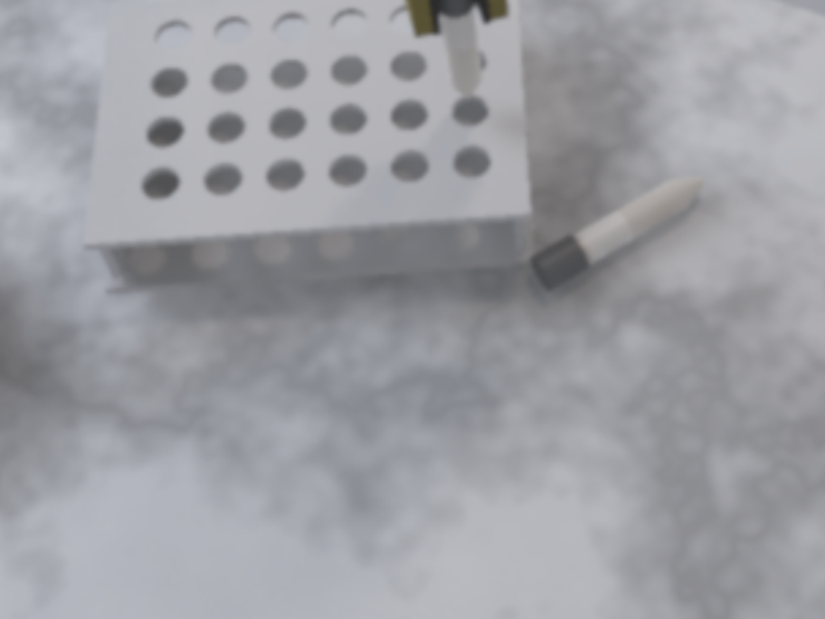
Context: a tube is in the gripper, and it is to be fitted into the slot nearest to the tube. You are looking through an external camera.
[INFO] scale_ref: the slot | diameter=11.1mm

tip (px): [467, 95]
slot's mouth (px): [470, 110]
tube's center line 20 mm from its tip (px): [462, 53]
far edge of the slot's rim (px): [468, 95]
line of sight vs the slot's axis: 35 deg
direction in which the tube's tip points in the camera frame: [0.03, 0.59, 0.81]
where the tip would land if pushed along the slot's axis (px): [469, 109]
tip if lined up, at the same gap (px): [468, 97]
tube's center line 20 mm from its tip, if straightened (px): [462, 53]
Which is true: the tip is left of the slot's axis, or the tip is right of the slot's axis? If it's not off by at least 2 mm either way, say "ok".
ok
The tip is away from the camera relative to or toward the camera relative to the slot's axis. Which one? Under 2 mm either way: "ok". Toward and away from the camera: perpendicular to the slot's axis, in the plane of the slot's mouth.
ok
